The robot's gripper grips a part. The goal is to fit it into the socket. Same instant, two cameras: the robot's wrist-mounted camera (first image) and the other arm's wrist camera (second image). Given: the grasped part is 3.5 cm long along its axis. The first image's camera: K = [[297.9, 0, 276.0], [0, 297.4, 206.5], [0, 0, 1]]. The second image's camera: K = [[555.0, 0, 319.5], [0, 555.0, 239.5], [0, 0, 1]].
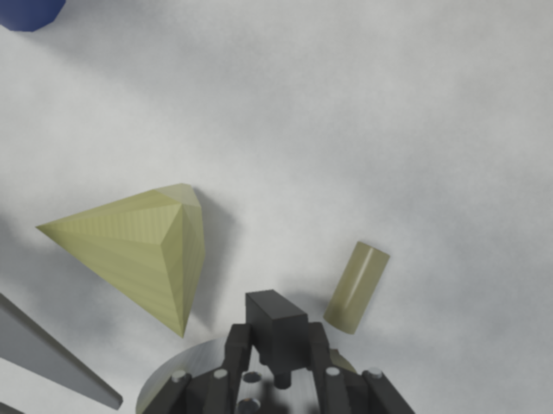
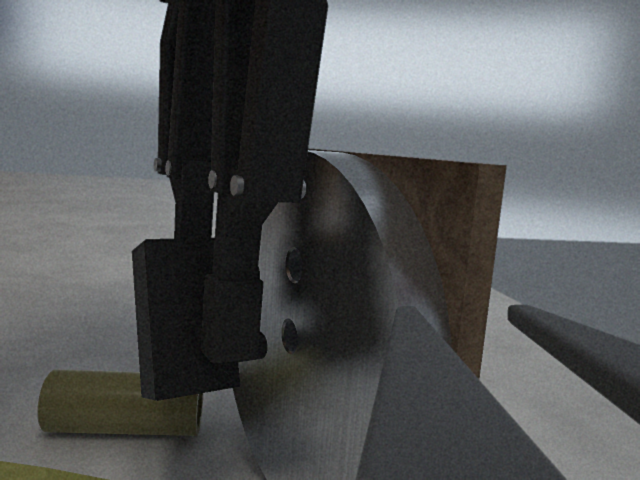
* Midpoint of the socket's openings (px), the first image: (250, 390)
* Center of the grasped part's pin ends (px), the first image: (274, 372)
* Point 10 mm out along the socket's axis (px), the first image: (249, 369)
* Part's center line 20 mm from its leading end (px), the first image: (273, 332)
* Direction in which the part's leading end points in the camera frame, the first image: [0.02, 1.00, 0.01]
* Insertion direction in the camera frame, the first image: [0.02, 1.00, 0.01]
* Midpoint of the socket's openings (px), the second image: (291, 301)
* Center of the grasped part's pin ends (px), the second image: (258, 309)
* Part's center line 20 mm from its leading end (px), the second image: (196, 315)
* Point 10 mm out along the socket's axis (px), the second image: (260, 303)
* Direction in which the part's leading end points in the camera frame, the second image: [0.86, -0.02, 0.51]
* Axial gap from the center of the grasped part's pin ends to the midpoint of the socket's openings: 5.1 mm
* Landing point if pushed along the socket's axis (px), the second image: (273, 307)
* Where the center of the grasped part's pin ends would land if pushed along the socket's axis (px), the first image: (274, 383)

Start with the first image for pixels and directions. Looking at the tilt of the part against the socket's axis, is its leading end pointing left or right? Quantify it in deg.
0 degrees

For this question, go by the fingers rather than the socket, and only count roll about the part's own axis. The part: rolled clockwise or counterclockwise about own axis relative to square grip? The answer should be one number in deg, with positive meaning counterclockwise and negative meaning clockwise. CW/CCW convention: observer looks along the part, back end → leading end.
21

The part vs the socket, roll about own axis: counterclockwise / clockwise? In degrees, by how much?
21 degrees counterclockwise

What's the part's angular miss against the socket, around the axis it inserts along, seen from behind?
21 degrees counterclockwise

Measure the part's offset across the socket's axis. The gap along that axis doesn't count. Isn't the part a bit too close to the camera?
No

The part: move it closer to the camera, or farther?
Closer

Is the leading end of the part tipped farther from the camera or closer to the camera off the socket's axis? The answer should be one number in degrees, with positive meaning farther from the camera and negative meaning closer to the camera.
0

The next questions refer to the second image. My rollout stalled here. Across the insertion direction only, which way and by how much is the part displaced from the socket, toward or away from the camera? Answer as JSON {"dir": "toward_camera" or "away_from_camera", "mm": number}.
{"dir": "away_from_camera", "mm": 12.7}

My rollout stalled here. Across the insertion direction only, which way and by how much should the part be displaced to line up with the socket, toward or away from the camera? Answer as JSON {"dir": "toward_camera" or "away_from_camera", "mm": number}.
{"dir": "toward_camera", "mm": 12.7}
